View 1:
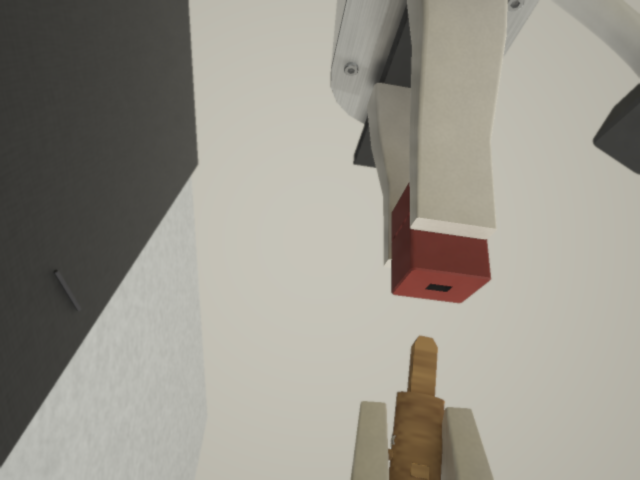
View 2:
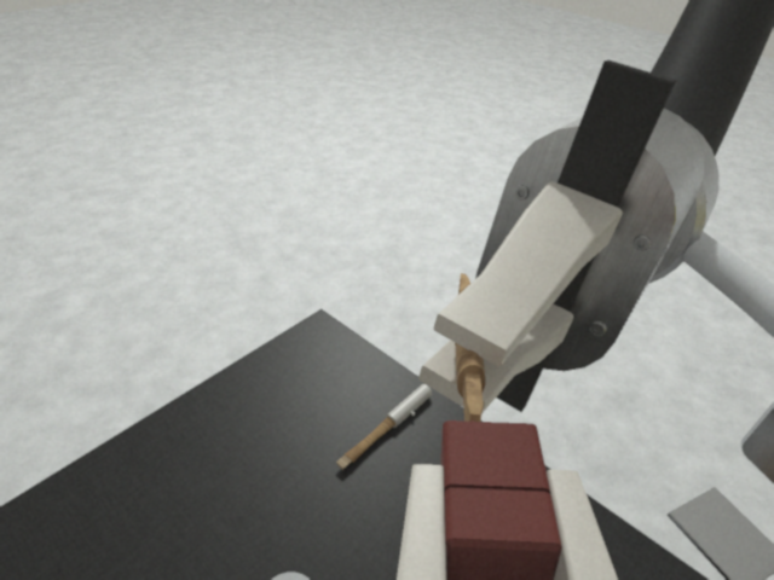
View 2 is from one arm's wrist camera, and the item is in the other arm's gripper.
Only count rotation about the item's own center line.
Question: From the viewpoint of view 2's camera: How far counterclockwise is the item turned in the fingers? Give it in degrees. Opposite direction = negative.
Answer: 9
